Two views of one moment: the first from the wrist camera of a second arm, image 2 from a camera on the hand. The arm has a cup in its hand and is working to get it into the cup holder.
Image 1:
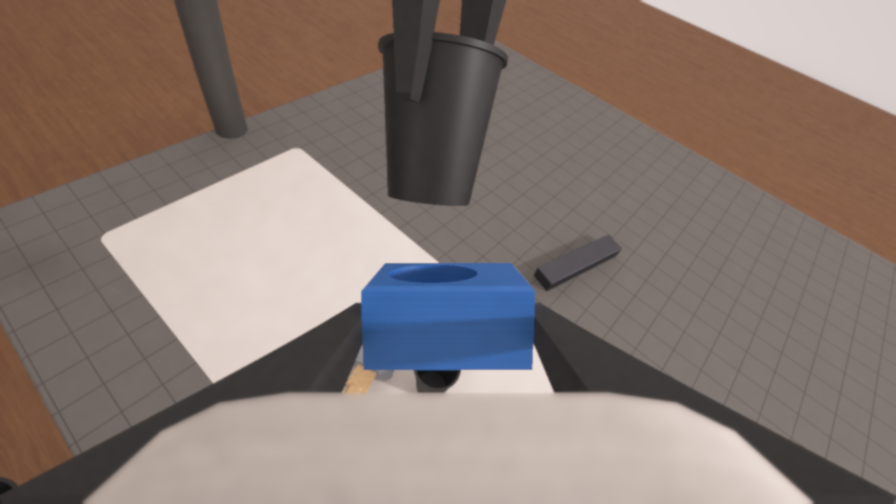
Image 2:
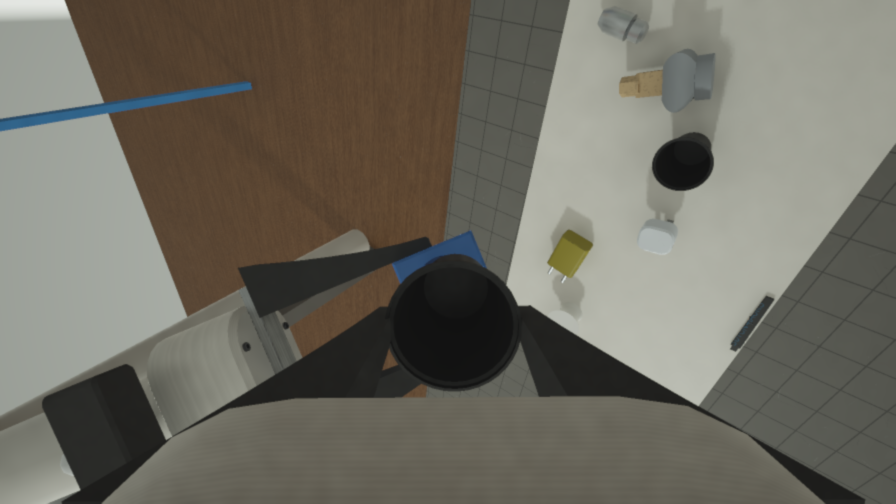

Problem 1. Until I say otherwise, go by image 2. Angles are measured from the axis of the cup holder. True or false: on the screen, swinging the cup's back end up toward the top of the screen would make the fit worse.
False

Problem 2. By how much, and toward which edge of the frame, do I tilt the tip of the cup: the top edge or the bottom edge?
7° toward the bottom edge

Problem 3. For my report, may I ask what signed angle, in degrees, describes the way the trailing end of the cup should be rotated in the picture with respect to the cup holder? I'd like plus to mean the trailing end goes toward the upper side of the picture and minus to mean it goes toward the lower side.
+7°

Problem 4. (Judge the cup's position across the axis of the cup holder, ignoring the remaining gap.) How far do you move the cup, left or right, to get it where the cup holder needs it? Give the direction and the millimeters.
4.1 mm left

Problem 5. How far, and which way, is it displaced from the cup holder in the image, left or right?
4.1 mm right

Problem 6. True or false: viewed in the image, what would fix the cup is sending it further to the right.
False

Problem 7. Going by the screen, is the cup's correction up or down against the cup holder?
The correction is down on the screen.
